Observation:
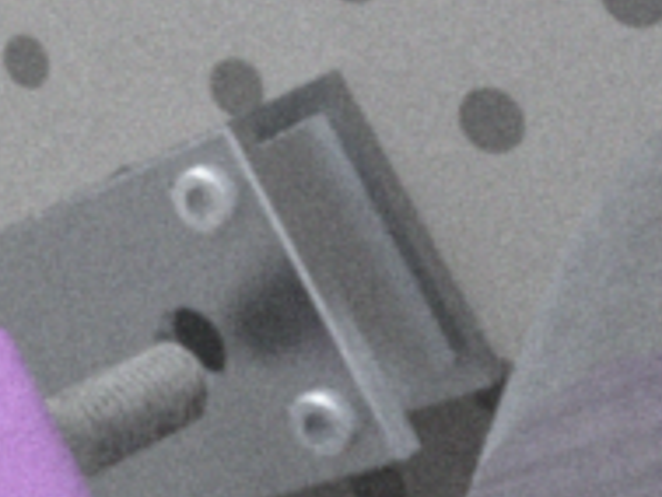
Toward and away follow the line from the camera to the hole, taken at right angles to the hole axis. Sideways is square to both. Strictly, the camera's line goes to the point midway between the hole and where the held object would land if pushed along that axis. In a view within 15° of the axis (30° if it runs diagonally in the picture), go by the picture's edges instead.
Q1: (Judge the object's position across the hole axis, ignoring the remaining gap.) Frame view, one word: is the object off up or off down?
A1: down

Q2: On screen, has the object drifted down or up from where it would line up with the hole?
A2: Down

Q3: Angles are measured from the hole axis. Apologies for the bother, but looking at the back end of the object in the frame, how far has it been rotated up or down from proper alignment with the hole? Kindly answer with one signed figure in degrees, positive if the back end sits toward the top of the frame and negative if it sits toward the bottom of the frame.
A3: +5°

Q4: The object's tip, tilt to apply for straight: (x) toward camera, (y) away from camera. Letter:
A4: y

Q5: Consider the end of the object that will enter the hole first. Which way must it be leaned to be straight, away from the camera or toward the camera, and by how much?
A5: Away from the camera, 6°

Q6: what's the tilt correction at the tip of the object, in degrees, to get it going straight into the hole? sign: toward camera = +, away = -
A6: -6°

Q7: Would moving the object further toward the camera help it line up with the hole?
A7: No

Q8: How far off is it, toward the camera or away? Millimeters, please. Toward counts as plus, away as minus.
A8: +2.6 mm

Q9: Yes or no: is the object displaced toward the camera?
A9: Yes
